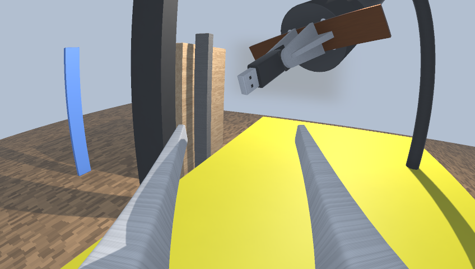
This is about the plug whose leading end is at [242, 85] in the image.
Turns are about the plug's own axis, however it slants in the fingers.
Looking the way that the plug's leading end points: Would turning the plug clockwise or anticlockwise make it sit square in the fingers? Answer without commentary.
Clockwise
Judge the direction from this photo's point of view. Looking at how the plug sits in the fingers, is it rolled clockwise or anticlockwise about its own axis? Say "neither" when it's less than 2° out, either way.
Clockwise
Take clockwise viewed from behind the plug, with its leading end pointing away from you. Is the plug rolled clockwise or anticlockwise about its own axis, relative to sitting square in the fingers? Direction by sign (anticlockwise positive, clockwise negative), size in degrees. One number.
17.6
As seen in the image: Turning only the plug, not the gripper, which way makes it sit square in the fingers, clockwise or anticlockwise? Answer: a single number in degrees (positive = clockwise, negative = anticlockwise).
-17.6
